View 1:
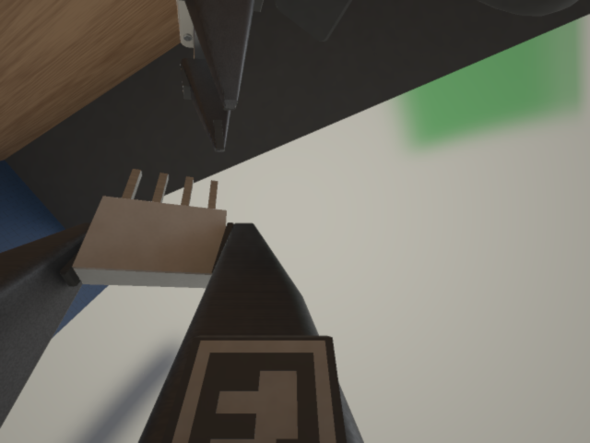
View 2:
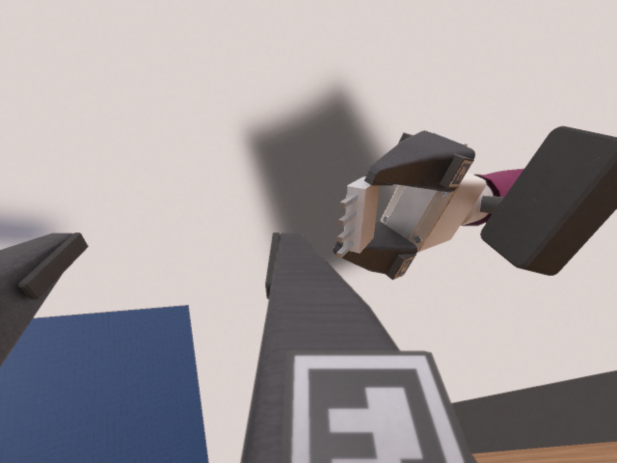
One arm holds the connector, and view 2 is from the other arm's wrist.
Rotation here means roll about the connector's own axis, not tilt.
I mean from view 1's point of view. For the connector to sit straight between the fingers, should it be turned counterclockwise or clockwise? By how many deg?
17° counterclockwise
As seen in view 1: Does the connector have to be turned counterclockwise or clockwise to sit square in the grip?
Counterclockwise
